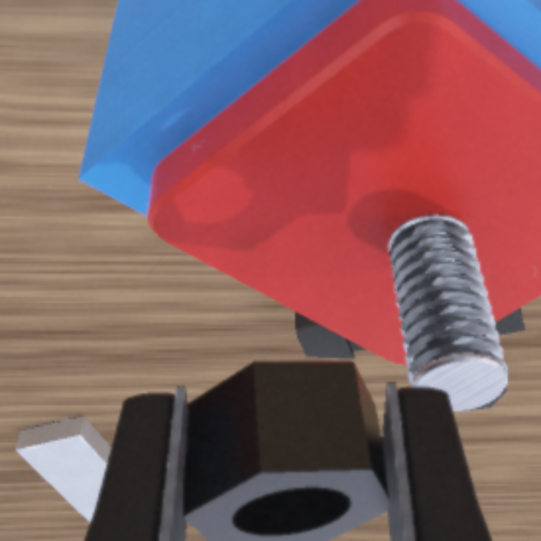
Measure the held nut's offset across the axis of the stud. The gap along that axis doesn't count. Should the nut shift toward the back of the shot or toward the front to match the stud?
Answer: Toward the back
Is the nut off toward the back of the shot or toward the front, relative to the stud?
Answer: Toward the front
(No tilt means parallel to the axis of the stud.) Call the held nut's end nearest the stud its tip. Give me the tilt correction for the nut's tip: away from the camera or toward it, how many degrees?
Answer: Away from the camera, 5°
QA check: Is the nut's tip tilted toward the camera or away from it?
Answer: The tip is tilted 5° toward the camera.
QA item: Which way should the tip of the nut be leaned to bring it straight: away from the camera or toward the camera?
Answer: The tip should be leaned 5° away from the camera.
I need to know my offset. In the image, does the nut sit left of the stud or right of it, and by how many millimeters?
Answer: Left of it, 20.6 mm
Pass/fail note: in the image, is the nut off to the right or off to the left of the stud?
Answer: Off to the left
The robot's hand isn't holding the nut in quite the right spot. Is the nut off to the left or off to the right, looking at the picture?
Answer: It's off to the left.
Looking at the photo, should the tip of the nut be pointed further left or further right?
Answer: It should be pointed further right.
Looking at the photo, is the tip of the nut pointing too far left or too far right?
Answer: It's pointing too far left.
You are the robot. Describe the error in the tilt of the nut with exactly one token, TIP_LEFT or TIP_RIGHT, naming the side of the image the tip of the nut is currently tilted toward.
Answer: TIP_LEFT
